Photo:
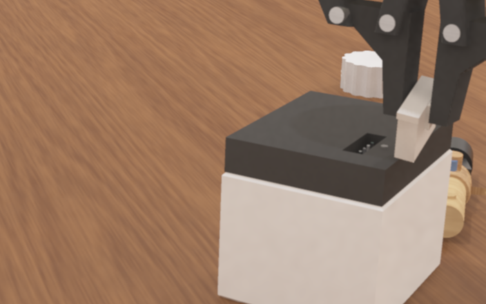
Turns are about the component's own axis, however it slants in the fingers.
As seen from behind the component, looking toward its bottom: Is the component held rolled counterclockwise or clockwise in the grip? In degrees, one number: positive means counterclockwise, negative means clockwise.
5.4
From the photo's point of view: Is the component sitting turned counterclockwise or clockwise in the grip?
Counterclockwise
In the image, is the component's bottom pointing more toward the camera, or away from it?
Away
